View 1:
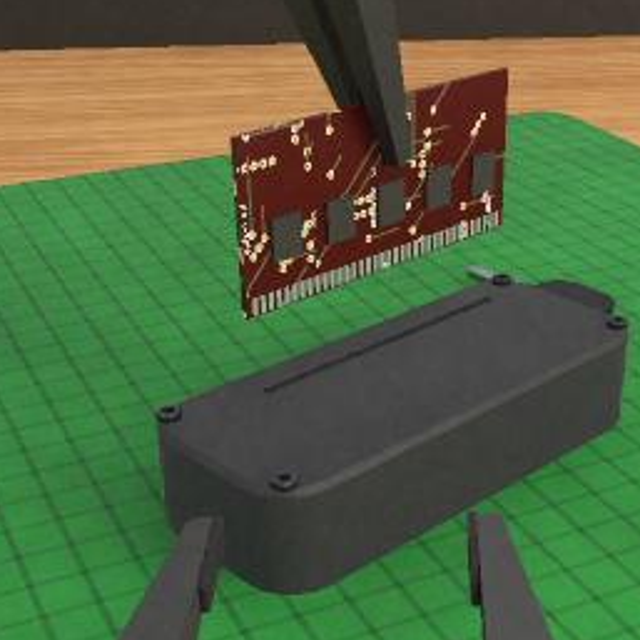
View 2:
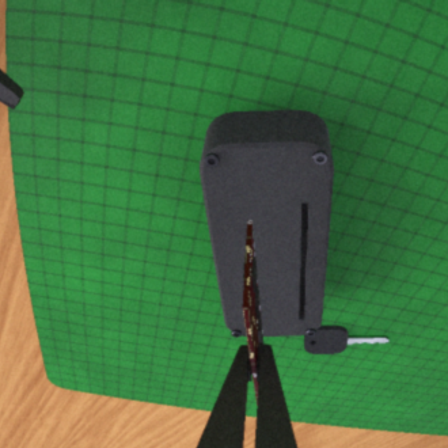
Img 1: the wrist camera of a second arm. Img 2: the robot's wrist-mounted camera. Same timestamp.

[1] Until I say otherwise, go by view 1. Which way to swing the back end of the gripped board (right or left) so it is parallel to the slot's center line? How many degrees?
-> 0°
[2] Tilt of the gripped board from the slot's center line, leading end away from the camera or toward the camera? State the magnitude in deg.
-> 0°
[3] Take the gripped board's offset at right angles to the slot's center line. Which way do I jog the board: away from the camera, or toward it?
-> away
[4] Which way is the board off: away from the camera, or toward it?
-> toward
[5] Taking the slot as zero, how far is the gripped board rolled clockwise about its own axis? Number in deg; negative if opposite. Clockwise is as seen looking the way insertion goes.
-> -1
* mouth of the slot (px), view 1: (385, 341)
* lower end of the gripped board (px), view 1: (383, 268)
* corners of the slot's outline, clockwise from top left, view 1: (262, 388), (485, 296), (492, 299), (269, 392)
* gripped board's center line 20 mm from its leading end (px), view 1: (382, 175)
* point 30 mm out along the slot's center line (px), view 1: (385, 221)
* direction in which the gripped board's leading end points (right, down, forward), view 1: [-0.01, 0.86, 0.51]
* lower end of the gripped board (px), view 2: (256, 294)
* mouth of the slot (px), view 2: (303, 269)
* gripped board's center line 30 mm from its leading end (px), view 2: (255, 363)
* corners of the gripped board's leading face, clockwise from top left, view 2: (247, 223), (252, 223), (264, 346), (260, 346)
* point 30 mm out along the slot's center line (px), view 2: (306, 324)
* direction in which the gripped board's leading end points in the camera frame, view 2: [-0.01, -0.81, 0.59]
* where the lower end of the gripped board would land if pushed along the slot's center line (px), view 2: (258, 239)
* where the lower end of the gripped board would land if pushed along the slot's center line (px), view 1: (383, 392)
